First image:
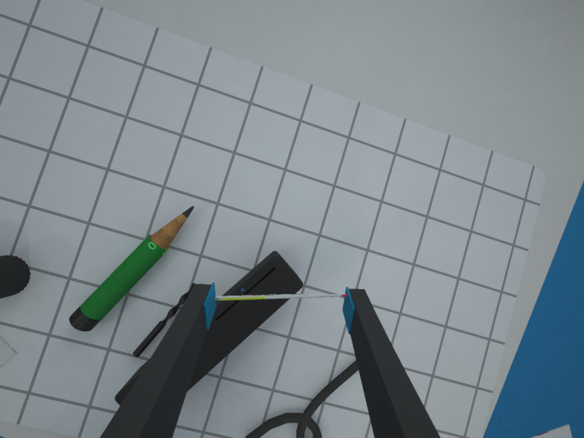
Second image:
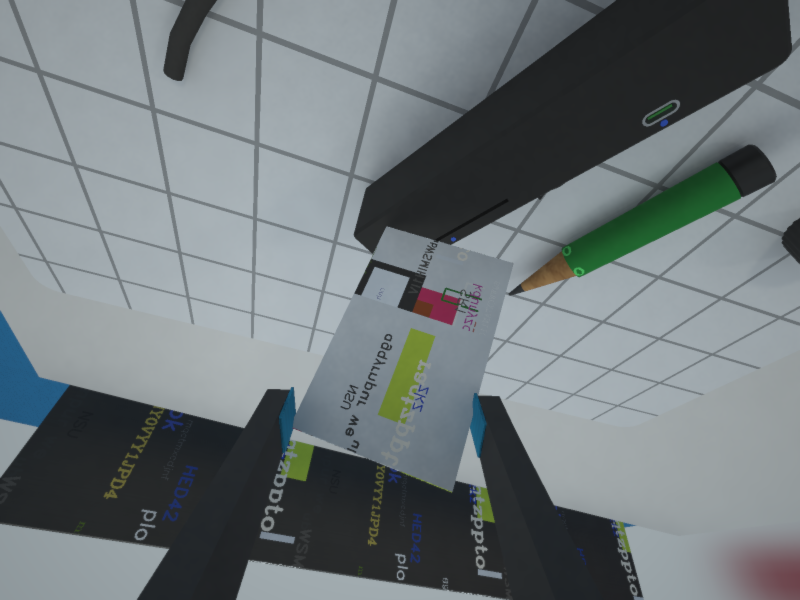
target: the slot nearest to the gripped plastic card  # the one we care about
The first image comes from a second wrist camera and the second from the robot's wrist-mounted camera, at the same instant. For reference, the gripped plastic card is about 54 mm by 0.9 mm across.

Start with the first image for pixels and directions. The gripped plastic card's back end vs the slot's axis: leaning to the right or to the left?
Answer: right
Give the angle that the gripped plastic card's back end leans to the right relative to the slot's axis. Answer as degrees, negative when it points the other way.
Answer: 15.2
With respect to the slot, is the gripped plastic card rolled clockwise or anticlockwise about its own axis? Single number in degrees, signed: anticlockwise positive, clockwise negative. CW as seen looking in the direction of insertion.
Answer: -42.9
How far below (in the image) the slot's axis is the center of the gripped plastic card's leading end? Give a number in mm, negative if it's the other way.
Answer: 0
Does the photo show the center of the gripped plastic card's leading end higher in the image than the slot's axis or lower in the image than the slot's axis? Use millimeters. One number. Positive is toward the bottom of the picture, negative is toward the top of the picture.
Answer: 0
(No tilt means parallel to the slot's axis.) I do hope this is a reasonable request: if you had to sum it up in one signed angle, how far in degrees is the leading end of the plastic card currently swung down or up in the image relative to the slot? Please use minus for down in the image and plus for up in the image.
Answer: -13.0°
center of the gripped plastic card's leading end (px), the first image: [245, 296]
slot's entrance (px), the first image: [245, 293]
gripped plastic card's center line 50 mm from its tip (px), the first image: [266, 296]
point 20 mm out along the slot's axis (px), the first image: [244, 301]
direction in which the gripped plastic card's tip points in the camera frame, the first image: [-0.36, 0.25, 0.90]
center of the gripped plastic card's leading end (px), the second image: [448, 244]
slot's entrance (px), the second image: [448, 233]
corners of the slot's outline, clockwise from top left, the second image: [399, 259], [505, 199], [507, 202], [401, 261]
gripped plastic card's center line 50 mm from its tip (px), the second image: [407, 354]
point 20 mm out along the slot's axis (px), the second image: [448, 266]
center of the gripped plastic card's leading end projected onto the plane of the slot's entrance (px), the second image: [448, 233]
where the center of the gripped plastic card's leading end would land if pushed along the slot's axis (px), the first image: [246, 293]
